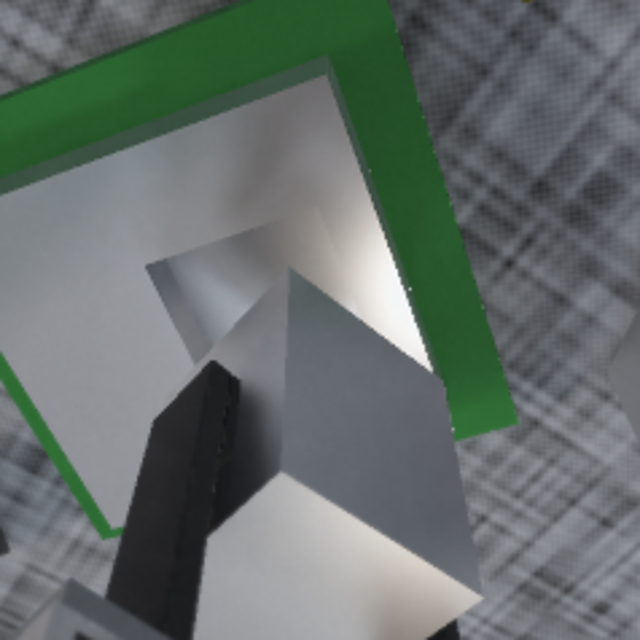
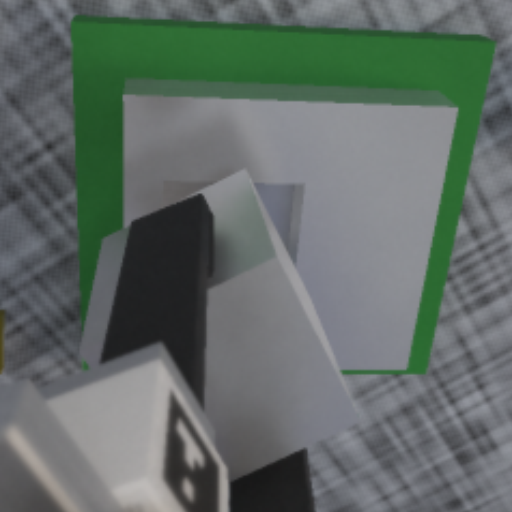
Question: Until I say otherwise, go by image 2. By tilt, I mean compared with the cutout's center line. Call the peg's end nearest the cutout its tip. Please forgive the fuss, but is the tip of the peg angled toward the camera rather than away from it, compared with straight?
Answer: No

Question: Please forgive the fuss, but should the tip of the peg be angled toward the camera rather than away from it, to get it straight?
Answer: Yes

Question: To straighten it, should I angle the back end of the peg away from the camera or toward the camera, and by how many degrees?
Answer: Away from the camera, 5 degrees

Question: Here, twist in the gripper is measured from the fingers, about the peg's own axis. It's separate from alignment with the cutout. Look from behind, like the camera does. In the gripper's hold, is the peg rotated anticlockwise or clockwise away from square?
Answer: It's rotated anticlockwise by 2 degrees.

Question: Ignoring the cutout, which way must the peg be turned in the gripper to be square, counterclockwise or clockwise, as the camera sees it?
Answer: It must be turned clockwise in the gripper.

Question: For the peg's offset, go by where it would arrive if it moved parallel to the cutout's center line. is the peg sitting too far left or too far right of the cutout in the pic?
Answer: too far left

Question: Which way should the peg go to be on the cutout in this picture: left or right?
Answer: right

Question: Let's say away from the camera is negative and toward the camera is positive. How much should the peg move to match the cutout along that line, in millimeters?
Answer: -6.9 mm

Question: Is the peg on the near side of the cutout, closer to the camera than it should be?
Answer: Yes

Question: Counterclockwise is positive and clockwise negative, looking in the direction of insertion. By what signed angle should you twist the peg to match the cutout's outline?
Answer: -29°

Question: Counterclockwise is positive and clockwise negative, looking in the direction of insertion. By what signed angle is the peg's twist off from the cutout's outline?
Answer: +29°

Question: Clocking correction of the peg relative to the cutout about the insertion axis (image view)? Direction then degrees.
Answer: CW 29 deg
